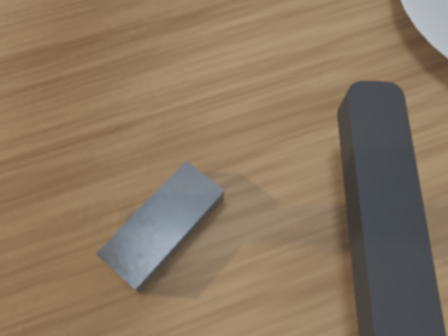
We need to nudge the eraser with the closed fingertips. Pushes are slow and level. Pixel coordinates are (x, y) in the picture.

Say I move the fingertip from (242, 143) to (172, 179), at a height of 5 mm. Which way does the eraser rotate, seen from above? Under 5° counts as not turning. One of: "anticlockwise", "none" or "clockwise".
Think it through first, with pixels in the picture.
In the picture, it goes mostly left.
The center of mass is at (163, 225).
The push's line passes above the center of mass.
Pushing left, above the center of mass, turns it counterclockwise.
Answer: anticlockwise
